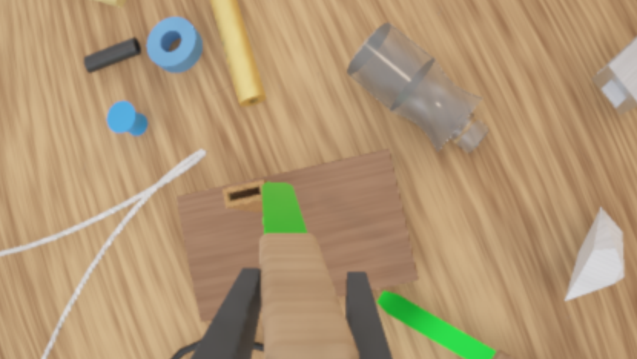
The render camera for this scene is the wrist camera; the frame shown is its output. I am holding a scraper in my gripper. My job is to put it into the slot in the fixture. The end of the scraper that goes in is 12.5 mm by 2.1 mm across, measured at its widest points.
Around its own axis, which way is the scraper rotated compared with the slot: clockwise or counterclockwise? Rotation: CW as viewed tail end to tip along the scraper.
clockwise
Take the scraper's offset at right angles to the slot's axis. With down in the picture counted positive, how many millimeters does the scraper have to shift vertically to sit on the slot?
4 mm
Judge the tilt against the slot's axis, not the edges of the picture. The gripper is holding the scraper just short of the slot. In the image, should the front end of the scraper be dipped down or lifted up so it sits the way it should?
down
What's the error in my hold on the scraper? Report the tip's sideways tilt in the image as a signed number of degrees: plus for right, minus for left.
-13°
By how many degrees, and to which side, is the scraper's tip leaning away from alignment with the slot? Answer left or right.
13 degrees, left
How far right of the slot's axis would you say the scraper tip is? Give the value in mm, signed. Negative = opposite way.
14
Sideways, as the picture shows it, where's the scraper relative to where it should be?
Too far right
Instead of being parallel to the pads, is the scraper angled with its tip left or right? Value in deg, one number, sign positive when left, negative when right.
9
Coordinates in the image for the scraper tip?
x=276, y=183
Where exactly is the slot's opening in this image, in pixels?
x=244, y=193
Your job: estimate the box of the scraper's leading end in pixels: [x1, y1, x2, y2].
[266, 182, 285, 184]
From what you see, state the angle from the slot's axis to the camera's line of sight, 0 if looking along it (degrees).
15 degrees
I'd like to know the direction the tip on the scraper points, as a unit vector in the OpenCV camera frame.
[-0.15, -0.19, 0.97]
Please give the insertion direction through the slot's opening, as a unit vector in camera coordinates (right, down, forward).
[0.09, 0.13, 0.99]
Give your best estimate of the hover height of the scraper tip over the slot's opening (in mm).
2 mm
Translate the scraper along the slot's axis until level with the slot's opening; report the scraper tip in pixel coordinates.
x=277, y=183
